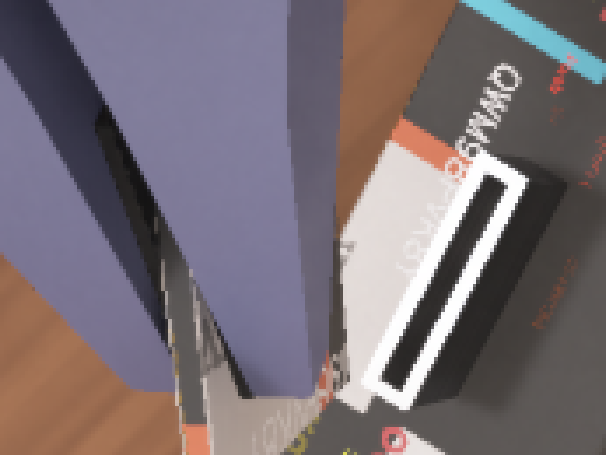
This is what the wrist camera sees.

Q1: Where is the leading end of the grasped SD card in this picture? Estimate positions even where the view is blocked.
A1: (327, 242)
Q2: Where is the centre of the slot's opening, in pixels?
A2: (442, 283)
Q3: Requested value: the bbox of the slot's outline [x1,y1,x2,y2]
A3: [377, 170, 509, 393]
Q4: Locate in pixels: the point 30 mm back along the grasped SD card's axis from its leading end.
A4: (196, 340)
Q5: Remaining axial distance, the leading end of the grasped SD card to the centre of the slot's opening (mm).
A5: 31.0 mm
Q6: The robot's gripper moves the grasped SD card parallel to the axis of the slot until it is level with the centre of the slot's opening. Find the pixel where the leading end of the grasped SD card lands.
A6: (463, 242)
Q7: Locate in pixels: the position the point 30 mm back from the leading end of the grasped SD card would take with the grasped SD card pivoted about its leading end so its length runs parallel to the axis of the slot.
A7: (123, 242)
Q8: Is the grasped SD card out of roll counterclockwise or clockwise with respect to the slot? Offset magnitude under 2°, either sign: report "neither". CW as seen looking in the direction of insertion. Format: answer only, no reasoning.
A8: Counterclockwise
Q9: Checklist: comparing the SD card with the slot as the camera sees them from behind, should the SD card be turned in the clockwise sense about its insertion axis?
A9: Yes
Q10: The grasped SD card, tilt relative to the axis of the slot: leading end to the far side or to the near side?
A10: Far side
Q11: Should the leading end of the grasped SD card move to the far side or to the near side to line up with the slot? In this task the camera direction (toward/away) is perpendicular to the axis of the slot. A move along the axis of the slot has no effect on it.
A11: Far side
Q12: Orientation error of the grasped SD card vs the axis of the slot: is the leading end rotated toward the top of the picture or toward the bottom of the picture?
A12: Up
